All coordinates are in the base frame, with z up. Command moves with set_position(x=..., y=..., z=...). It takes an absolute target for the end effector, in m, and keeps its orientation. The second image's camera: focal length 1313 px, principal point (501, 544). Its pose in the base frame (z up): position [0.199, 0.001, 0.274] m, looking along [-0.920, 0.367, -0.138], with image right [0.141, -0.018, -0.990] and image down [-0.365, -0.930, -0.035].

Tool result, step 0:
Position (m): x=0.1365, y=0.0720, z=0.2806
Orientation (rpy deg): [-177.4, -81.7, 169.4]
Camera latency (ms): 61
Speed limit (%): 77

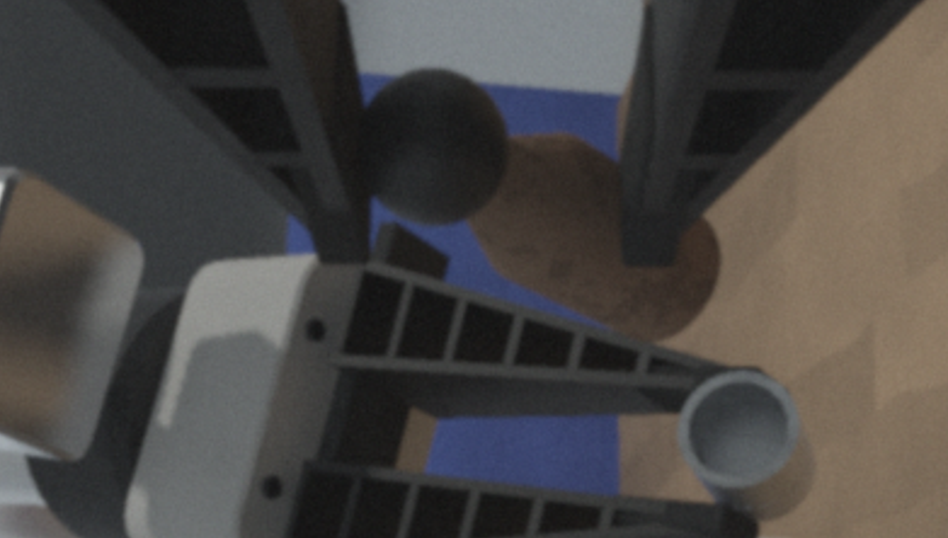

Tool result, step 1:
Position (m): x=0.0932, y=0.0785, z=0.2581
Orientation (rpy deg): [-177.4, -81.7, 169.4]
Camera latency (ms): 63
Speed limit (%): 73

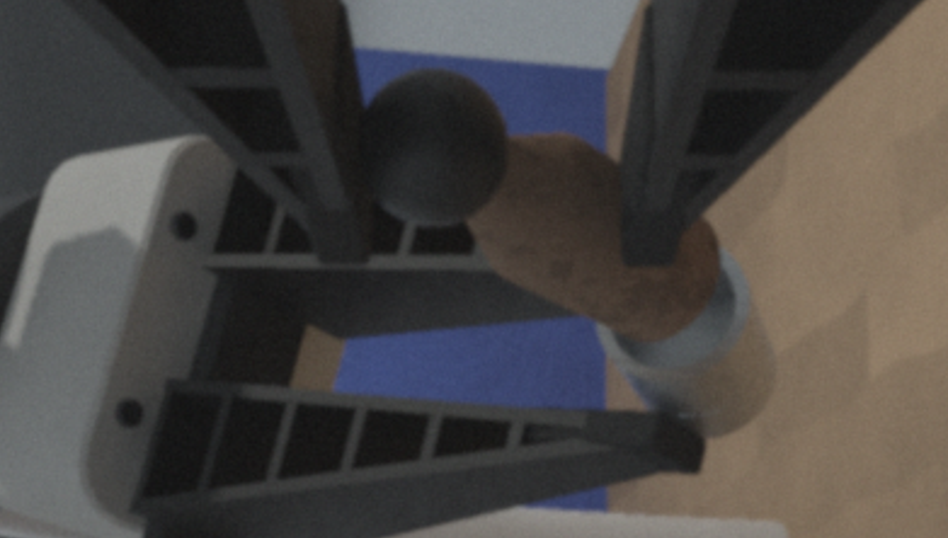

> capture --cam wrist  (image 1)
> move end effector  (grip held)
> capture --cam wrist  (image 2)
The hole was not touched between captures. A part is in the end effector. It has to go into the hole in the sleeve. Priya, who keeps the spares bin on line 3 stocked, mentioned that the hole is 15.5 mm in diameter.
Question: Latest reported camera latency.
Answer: 63 ms
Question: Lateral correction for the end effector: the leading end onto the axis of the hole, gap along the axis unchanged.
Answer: set_position(x=0.0926, y=0.0806, z=0.2598)
